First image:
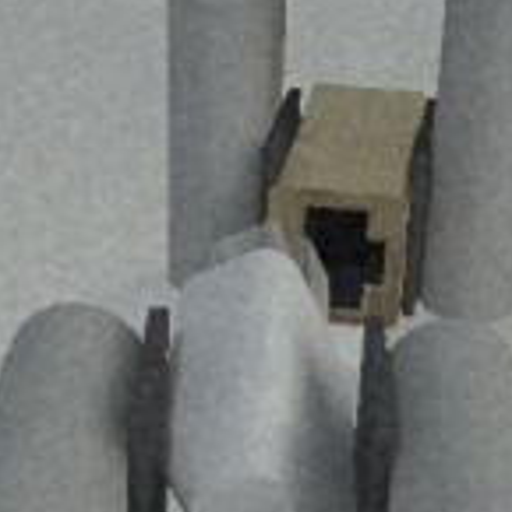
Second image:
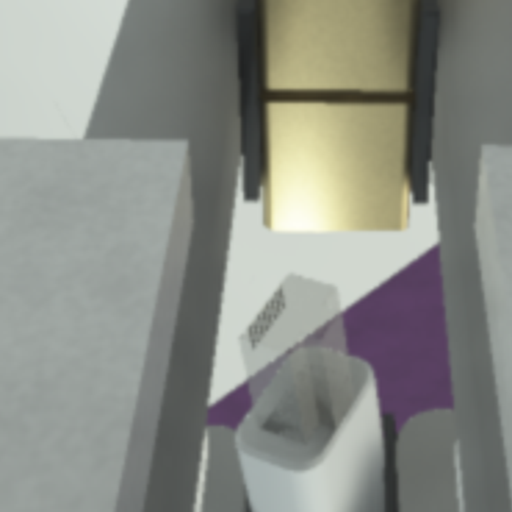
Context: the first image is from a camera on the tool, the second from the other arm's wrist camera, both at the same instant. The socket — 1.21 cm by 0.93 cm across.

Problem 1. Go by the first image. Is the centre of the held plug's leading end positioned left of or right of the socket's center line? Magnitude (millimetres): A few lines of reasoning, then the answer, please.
Tip at (269, 276), socket at (334, 258)
Gap along the axis ≈ 15.4 mm
Pushed straight in, it lands at (289, 222)
Its miss has a component of 53.7 px left
Scale that way ≈ 8.91 px/mm
Offset = 53.7 / 8.91 = 6.0 mm
Answer: left, 6.0 mm
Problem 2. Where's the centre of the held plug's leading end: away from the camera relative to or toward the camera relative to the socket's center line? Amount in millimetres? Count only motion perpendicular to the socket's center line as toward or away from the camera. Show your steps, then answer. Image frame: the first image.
The first image: tip at (269, 276), socket at (334, 258)
The second image: tip at (288, 310), socket at (336, 183)
Let g be the gap along the axis, d the offset away from the first image's camera, and s the offset to the right in the first image
s ≈ -6.0 mm
In the first image it looks 3.6 mm out along the axis: 0.39 g + 0.92 d + 0.04 s = 3.6
In the second image it looks 14.5 mm out along the axis: 0.79 g - 0.59 d - 0.14 s = 14.5
Solving: g = 15.5 mm, d = -2.4 mm
Answer: toward, 2.4 mm
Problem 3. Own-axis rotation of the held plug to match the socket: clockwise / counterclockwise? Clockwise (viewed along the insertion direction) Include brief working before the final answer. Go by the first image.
Across its tip, its midline runs from (231, 292) to (308, 260)
Matched to the socket, that would run from (226, 275) to (311, 278)
So it's rolled about 27° counterclockwise
Answer: clockwise
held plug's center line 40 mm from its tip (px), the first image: (259, 477)
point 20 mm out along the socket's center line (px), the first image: (312, 333)
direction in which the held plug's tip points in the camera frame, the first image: [0.01, -0.53, 0.85]
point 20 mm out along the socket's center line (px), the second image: (334, 317)
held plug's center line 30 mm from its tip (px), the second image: (320, 484)
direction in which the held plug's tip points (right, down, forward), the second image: [-0.12, -0.85, -0.51]
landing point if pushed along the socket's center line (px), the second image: (287, 204)
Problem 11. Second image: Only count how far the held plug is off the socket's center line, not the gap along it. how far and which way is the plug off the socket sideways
5.4 mm left
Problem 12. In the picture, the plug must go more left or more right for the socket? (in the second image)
More right
